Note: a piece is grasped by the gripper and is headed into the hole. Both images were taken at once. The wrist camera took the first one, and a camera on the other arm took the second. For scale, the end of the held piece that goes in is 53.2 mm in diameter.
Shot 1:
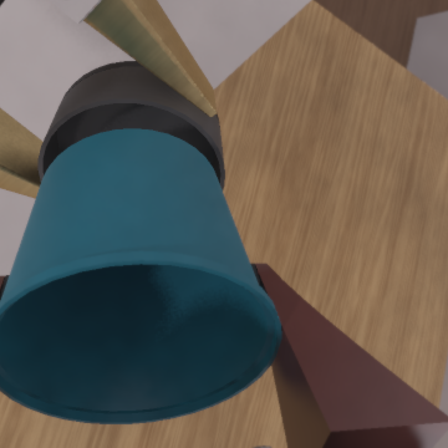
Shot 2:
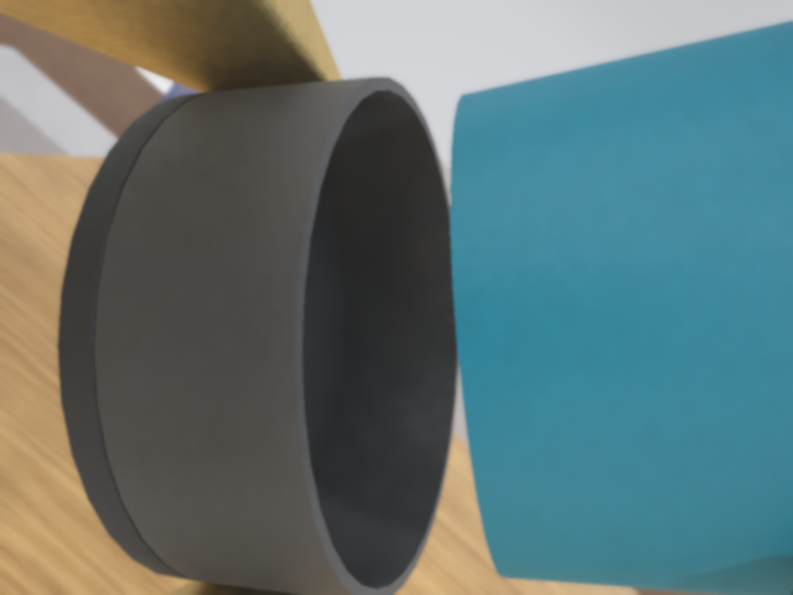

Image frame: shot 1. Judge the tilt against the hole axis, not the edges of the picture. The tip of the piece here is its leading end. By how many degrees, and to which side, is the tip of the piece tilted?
6.8° to the left
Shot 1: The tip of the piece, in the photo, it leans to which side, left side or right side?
left
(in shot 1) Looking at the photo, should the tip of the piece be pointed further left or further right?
It should be pointed further right.
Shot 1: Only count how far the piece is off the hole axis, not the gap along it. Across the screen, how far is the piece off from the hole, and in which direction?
0.9 mm to the right
